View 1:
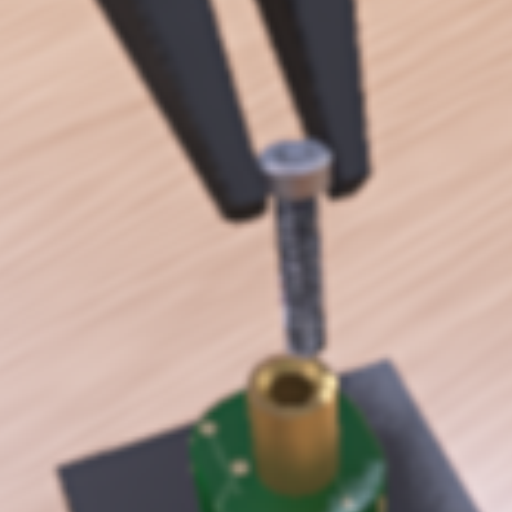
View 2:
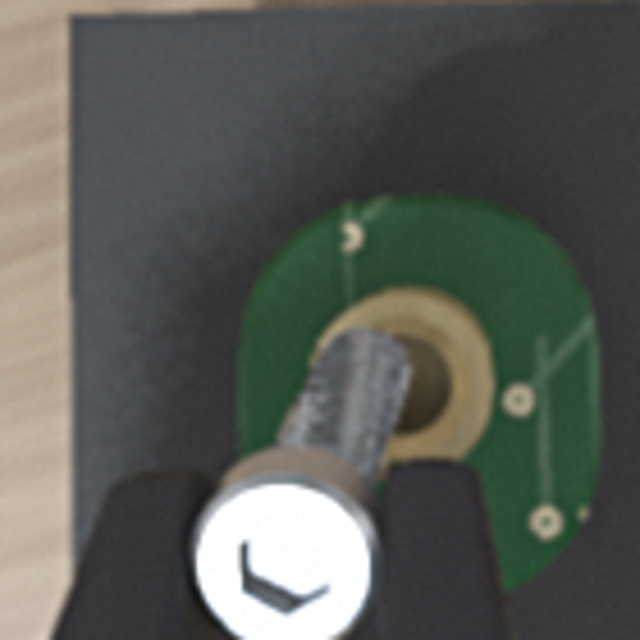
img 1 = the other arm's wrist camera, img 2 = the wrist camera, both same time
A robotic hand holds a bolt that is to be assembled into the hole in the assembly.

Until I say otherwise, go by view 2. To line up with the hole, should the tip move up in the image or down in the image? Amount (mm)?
Down, 1.4 mm
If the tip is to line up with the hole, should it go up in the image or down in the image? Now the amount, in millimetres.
Down, 1.4 mm
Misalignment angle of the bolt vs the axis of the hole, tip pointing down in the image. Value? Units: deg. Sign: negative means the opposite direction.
-16
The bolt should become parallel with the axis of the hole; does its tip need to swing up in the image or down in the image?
Down
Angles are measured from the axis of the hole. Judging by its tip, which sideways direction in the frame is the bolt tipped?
Right
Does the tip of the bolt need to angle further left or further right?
Further left
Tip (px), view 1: x=306, y=347
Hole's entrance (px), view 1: x=290, y=383
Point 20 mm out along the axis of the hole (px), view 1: x=281, y=261
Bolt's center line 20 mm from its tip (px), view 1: x=294, y=185
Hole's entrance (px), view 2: x=401, y=387
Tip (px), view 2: x=363, y=369
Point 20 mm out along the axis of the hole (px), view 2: x=384, y=420
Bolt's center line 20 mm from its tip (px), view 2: x=299, y=529
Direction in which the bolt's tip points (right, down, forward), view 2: [0.03, -0.16, 0.99]
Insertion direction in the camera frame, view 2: [-0.05, 0.12, 0.99]
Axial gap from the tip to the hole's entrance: 7.1 mm
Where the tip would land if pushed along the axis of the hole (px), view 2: x=370, y=361
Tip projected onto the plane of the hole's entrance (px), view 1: x=308, y=388
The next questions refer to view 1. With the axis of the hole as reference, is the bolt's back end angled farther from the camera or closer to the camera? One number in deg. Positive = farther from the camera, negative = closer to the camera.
16
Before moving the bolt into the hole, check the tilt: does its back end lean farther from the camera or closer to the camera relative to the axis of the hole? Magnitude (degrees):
Farther, 16°
